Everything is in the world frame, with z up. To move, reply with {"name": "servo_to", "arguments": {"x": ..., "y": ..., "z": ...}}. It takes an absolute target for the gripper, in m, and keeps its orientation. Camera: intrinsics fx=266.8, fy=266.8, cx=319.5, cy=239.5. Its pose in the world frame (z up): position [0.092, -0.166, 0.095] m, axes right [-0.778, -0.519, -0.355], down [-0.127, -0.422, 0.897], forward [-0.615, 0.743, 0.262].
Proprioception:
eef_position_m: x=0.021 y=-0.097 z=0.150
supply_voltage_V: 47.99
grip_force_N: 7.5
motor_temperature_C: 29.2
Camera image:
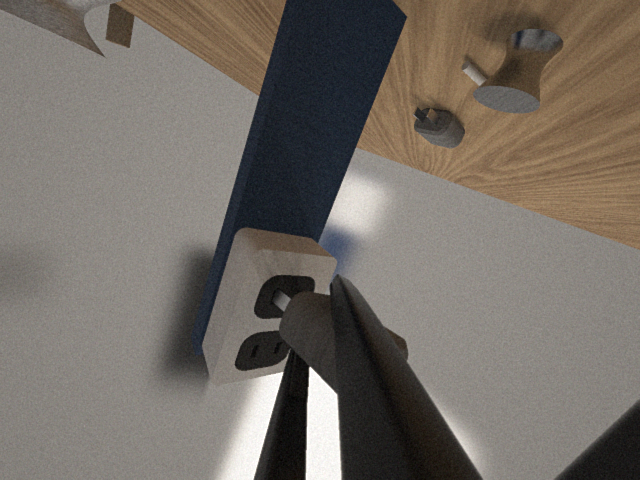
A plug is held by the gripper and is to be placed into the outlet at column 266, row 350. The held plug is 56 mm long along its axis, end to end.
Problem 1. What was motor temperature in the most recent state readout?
29.2 C
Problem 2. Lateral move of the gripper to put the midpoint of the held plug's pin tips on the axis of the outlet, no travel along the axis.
{"name": "servo_to", "arguments": {"x": 0.020, "y": -0.097, "z": 0.183}}
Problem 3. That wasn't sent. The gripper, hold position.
{"name": "servo_to", "arguments": {"x": 0.021, "y": -0.097, "z": 0.150}}
